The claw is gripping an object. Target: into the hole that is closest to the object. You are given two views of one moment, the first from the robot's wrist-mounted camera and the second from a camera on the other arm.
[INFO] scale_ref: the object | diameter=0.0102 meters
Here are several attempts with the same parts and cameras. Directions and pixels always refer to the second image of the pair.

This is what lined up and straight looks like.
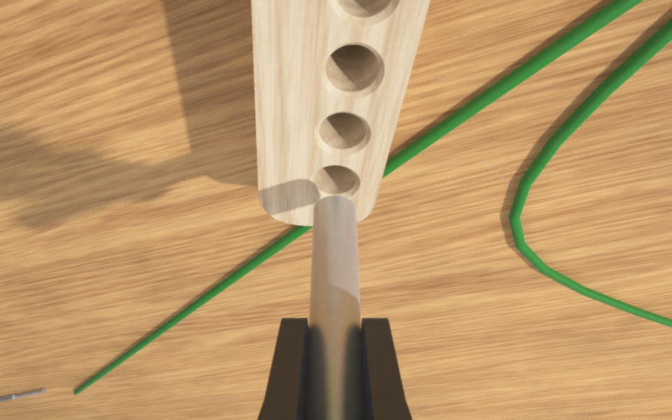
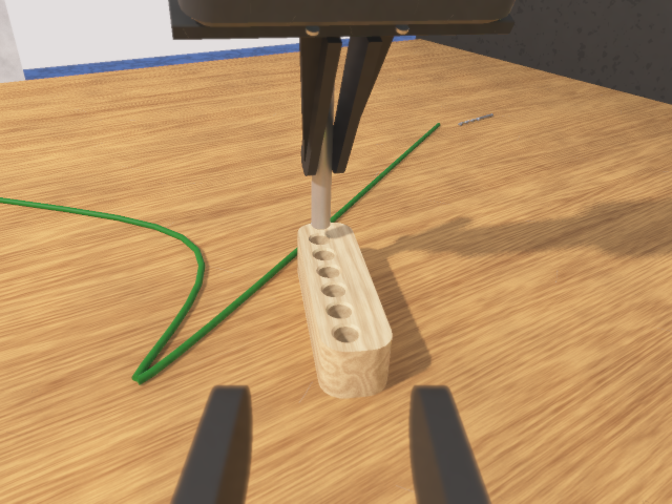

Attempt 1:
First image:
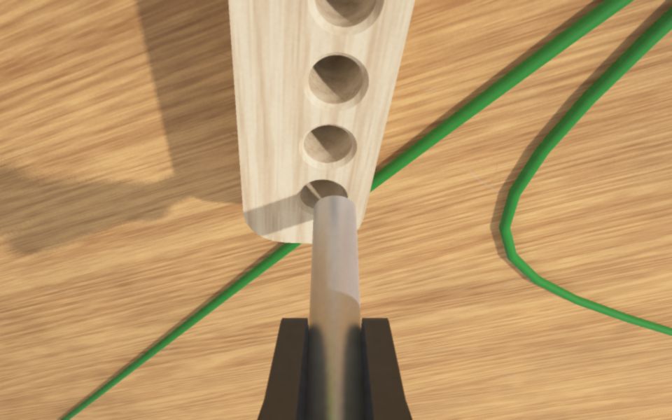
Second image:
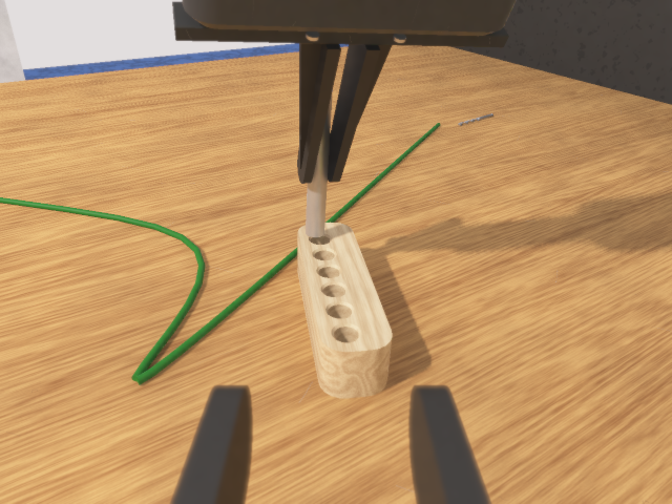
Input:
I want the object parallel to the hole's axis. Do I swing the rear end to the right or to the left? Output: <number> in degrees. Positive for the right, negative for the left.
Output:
-2
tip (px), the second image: (314, 233)
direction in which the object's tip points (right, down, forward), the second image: [-0.06, 0.87, 0.49]
